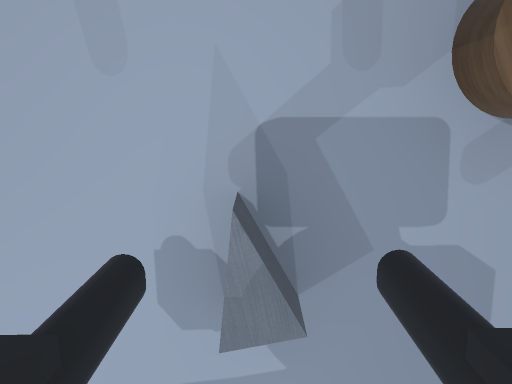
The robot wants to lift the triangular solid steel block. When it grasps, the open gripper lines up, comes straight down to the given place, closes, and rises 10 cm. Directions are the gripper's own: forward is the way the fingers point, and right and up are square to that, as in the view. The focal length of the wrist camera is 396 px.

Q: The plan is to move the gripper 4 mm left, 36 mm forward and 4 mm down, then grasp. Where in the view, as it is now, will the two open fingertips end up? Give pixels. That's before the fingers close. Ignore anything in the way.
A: [161, 252] and [341, 249]

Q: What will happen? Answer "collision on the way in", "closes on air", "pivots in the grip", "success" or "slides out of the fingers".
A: success

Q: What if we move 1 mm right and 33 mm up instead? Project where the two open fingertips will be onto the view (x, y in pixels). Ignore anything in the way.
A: [142, 179] and [382, 175]

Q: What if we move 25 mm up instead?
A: [141, 205] and [378, 201]

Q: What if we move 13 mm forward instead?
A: [156, 263] and [365, 260]

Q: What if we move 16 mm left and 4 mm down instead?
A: [99, 290] and [327, 286]

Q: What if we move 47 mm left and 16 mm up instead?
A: [0, 232] and [233, 228]

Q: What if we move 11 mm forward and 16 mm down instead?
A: [158, 307] and [365, 304]
